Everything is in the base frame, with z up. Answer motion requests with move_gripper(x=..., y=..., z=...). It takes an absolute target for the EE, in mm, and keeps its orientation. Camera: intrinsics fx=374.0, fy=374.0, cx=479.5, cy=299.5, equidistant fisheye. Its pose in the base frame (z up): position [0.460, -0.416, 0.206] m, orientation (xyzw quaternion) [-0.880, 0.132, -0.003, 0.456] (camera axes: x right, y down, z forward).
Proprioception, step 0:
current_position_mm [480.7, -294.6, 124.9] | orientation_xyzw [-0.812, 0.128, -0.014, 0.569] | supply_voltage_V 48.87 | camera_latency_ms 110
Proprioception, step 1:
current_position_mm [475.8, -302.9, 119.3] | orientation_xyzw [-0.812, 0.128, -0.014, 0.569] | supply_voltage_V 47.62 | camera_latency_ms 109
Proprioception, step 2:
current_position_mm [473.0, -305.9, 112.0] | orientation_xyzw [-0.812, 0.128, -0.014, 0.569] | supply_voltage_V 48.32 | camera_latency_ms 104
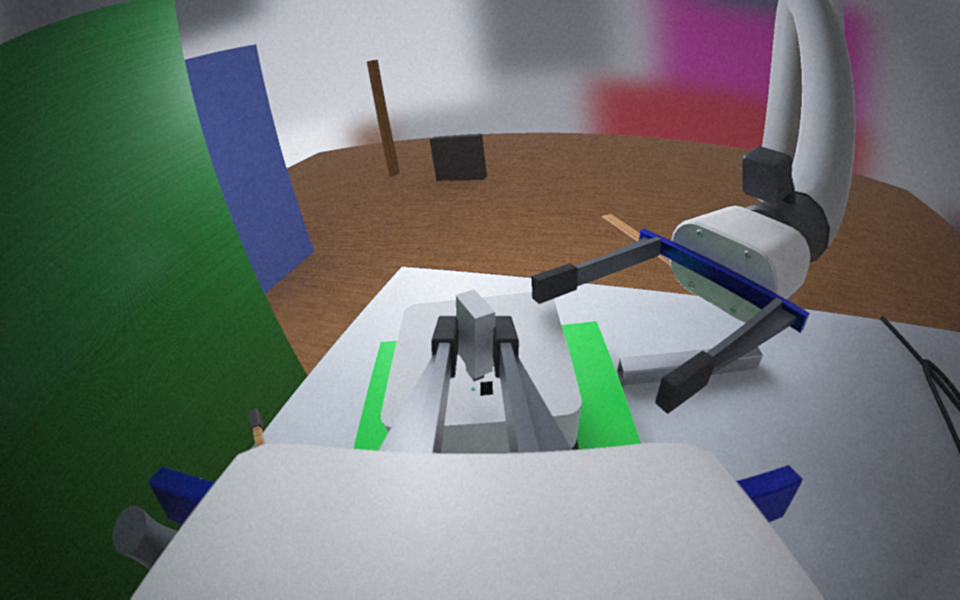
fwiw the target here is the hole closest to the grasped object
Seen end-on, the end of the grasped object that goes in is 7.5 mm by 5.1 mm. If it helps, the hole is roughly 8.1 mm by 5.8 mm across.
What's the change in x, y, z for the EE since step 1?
[-2.8, -3.0, -7.3]

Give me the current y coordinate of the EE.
-305.9 mm

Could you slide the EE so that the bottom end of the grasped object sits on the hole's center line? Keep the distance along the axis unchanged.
move_gripper(x=476.7, y=-306.8, z=112.0)
